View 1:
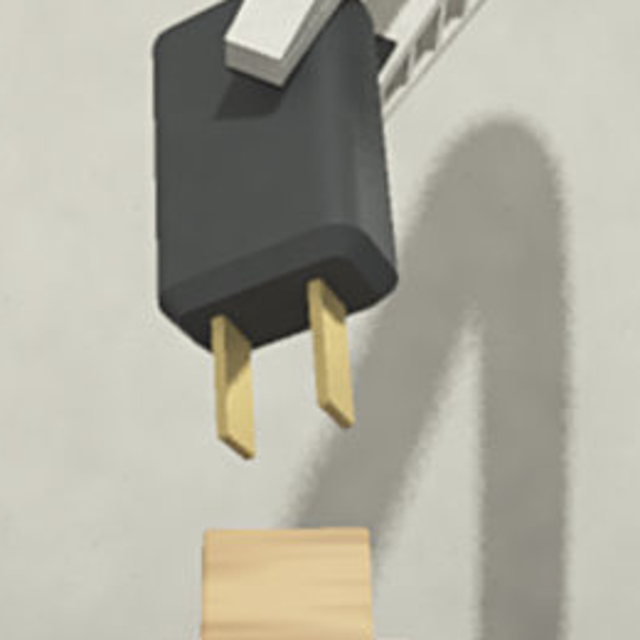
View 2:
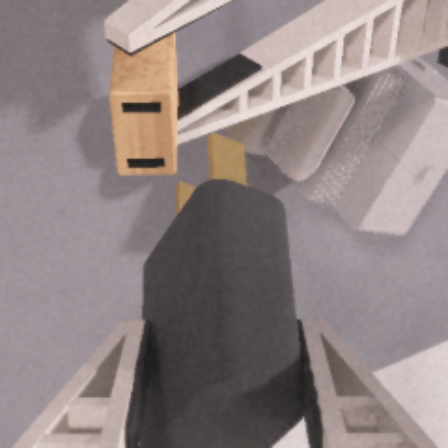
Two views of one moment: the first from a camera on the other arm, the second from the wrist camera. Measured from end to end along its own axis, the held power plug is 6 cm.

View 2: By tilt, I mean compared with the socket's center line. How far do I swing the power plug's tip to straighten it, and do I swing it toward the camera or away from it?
2°, away from the camera

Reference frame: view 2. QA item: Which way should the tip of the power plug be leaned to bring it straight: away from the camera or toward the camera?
The tip should be leaned 2° away from the camera.

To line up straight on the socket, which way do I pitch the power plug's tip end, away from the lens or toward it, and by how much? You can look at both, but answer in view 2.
Away from the lens, 2°

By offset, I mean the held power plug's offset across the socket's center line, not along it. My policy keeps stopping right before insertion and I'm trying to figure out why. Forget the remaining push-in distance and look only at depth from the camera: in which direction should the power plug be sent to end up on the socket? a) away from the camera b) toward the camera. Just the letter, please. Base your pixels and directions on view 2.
a

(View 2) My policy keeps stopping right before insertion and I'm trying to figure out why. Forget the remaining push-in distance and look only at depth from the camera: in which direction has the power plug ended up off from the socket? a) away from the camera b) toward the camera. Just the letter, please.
b

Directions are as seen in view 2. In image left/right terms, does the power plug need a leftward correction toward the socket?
Yes

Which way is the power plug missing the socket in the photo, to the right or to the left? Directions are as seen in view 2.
It's missing it to the right.

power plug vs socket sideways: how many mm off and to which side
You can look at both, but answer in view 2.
12 mm, right

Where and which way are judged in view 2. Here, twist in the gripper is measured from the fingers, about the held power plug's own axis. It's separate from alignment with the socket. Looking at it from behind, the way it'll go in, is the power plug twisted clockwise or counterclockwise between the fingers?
clockwise

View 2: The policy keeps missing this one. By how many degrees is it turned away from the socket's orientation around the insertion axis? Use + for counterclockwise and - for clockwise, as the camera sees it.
-28°

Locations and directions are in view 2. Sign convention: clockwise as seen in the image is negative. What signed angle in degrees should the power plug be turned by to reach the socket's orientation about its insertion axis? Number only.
28
